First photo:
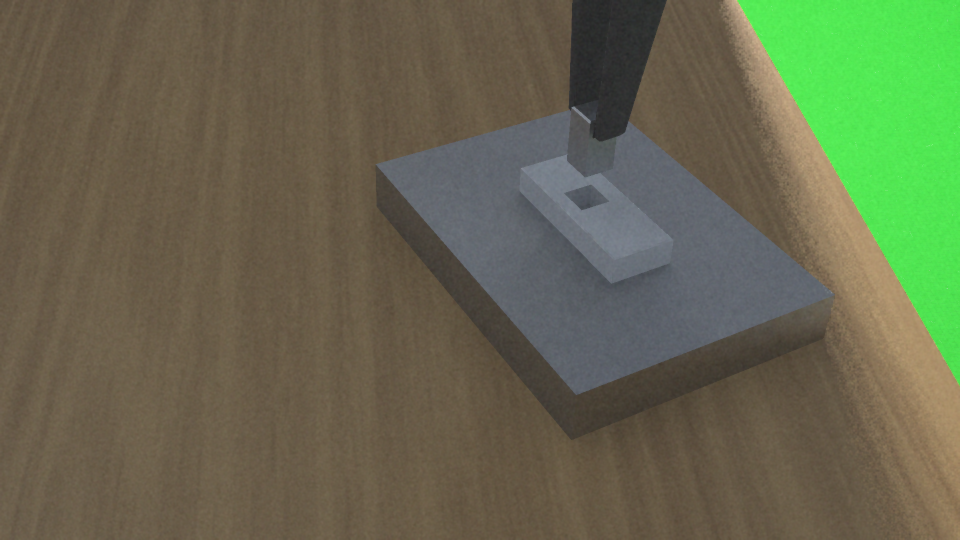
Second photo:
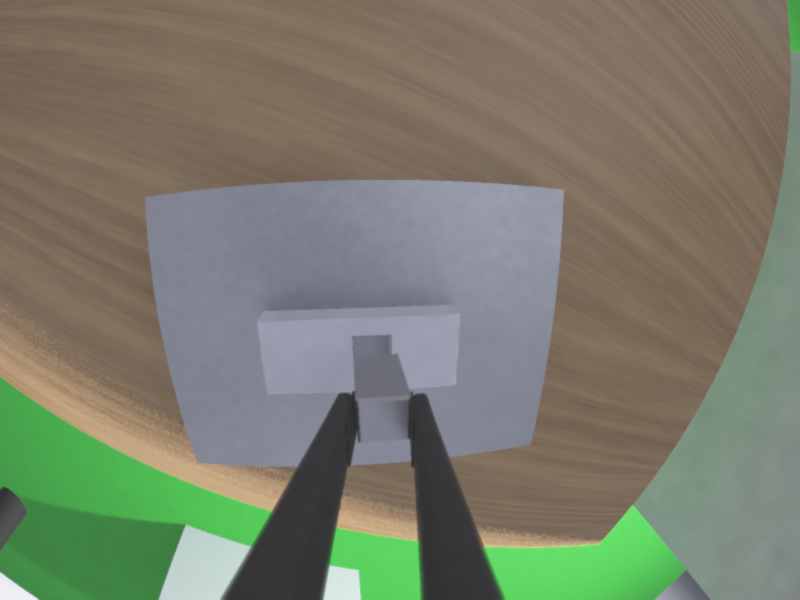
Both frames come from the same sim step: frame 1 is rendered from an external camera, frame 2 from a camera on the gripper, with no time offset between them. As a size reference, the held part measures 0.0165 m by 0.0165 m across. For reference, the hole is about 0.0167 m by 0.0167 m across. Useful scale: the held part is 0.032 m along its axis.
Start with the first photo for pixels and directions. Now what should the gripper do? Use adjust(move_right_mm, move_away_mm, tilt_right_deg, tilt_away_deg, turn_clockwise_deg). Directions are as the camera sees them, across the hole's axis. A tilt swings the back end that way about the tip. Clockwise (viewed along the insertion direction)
adjust(0.1, 0.0, 0, 0, 0)
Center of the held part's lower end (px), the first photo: [589, 166]
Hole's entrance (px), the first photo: [586, 197]
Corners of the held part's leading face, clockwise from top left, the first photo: [569, 162], [593, 155], [610, 169], [585, 177]
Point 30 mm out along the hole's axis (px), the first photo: [591, 147]
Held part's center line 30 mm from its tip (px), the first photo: [594, 114]
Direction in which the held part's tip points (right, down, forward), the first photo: [-0.03, 0.78, 0.62]
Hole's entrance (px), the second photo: [372, 353]
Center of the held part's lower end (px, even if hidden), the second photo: [375, 373]
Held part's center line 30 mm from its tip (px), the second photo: [383, 417]
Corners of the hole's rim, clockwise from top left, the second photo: [352, 336], [391, 334], [392, 369], [353, 371]
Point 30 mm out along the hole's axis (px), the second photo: [378, 387]
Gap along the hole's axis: 18.8 mm
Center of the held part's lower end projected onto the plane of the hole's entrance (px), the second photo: [372, 353]
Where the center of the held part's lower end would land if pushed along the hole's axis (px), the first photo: [586, 197]
